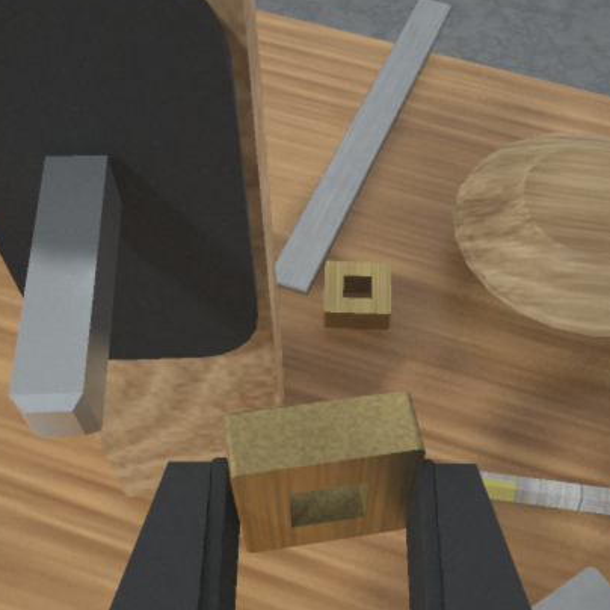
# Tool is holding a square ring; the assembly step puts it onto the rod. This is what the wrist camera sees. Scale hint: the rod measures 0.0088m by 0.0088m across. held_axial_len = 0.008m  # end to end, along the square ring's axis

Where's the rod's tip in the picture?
[56, 424]

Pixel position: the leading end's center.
[317, 448]

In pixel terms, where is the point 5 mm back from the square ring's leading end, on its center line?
[324, 483]

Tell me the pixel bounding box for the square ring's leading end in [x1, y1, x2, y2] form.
[221, 387, 411, 499]

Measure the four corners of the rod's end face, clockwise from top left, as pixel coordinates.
[24, 412], [72, 411], [85, 435], [40, 436]

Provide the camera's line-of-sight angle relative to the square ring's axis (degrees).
60

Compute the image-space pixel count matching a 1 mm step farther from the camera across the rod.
4.4

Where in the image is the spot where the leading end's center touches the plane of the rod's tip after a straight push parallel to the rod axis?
[316, 418]

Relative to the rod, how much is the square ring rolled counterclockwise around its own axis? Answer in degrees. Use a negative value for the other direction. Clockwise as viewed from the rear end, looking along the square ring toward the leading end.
0

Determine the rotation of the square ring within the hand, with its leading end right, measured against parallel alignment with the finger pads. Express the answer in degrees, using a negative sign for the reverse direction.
-10

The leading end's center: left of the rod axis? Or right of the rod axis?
right

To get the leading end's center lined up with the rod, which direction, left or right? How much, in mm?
32.3 mm left

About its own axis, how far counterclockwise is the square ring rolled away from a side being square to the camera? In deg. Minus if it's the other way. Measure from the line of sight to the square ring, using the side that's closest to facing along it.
-5

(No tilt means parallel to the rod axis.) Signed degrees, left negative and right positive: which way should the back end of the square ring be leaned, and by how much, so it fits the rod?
-6°

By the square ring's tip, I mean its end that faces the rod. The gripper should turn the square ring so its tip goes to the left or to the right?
So the tip goes to the right.

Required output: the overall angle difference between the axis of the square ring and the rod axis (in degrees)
7
